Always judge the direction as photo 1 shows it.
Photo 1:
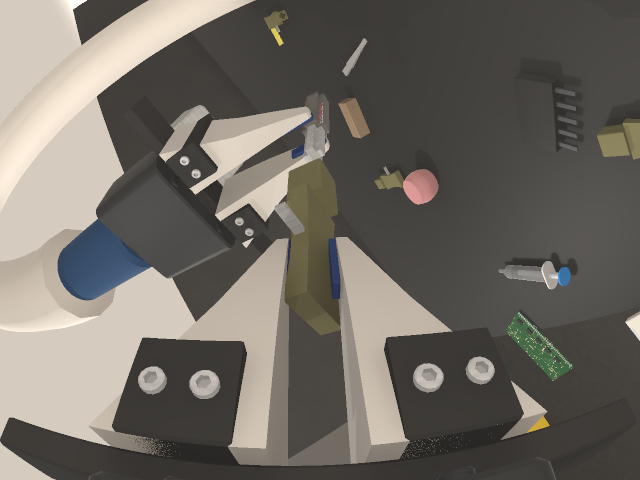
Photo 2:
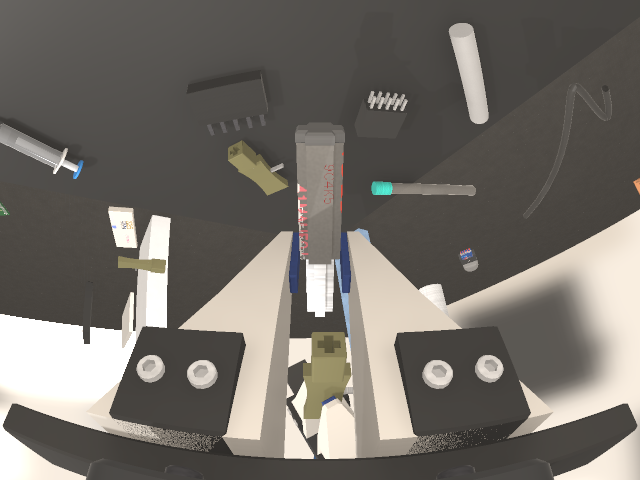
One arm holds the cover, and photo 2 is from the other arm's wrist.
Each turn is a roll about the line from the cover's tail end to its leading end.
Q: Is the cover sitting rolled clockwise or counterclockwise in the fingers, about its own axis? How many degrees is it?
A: Counterclockwise, 27 degrees

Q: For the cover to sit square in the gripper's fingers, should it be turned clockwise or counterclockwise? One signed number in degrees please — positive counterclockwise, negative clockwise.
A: -27
